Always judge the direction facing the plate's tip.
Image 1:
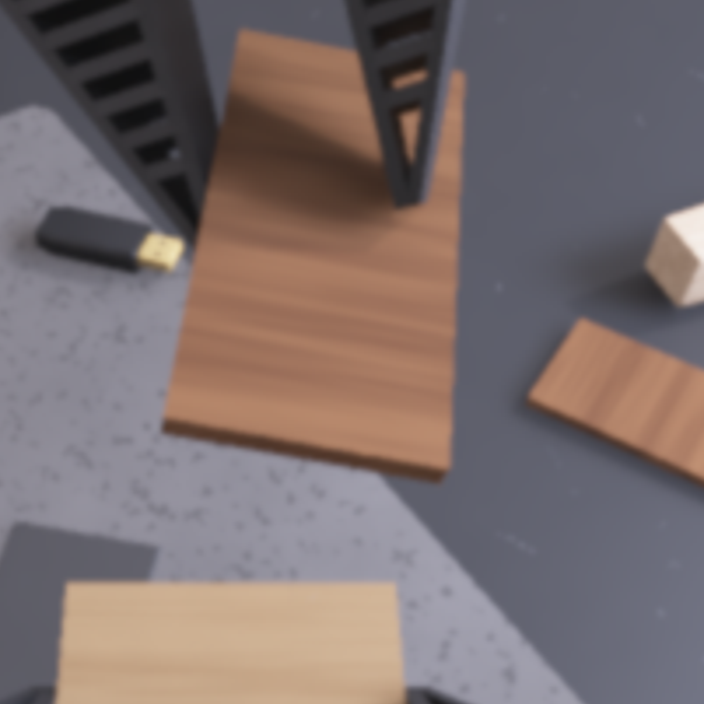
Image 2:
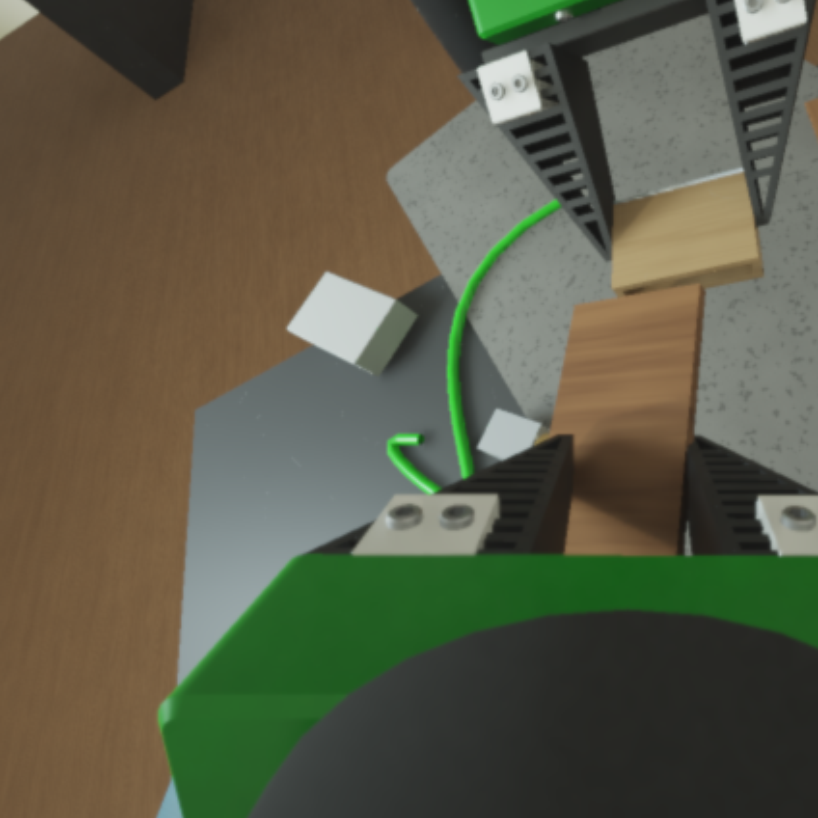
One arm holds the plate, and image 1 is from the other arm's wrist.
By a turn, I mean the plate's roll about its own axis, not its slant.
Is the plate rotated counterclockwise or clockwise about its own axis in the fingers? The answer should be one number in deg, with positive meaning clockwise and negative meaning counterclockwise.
+28.6
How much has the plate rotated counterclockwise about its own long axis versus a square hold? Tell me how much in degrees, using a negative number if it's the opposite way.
-28.6
